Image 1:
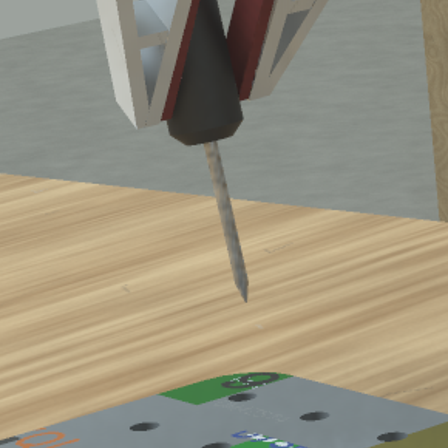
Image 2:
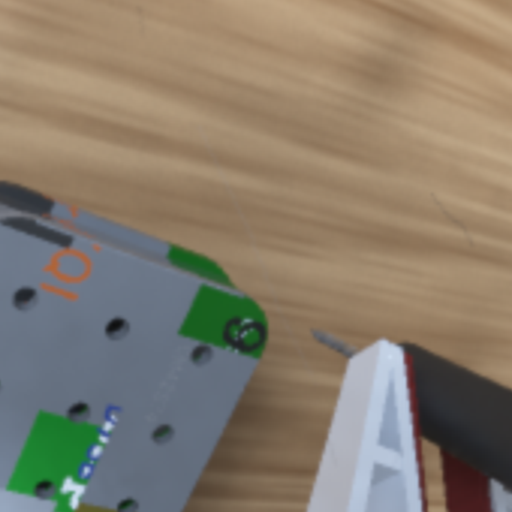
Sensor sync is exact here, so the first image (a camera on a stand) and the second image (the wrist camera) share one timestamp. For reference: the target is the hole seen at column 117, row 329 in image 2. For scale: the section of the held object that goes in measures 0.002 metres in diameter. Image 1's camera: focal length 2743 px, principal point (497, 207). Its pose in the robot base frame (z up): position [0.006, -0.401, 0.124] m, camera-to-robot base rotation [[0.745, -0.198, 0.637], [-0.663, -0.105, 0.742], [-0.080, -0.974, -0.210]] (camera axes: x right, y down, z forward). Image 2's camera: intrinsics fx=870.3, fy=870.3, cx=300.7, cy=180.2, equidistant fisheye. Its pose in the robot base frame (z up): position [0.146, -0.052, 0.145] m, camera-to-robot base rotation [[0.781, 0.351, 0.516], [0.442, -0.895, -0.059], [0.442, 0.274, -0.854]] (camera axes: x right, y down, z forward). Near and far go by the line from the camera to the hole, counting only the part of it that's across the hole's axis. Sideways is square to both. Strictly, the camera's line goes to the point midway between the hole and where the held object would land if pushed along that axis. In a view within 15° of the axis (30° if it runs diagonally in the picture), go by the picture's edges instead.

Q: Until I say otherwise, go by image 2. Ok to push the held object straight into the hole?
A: No. Tilt the held object's tail end 6.6 deg to the left and 6.0 deg away from the viewer, pivoting on its tip. Move the held object 24 mm to the left and 19 mm toward the viewer. Then guide it straight in.
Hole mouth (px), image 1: (144, 426)
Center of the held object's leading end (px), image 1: (246, 302)
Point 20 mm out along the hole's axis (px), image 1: (128, 284)
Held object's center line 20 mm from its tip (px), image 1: (216, 168)
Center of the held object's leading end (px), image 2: (310, 330)
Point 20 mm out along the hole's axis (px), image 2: (153, 387)
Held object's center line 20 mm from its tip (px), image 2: (375, 365)
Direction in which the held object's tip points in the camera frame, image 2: [-0.47, -0.12, 0.87]
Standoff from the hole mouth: 9 mm
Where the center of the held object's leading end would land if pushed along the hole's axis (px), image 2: (287, 308)
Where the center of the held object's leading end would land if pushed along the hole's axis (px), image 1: (252, 364)
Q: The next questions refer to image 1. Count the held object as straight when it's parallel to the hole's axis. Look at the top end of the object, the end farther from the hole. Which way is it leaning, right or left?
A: Left
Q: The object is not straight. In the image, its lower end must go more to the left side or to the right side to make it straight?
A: left
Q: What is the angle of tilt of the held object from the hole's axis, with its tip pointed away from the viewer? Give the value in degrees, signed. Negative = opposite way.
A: -5.9
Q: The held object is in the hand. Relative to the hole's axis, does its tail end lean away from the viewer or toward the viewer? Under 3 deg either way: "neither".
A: Away
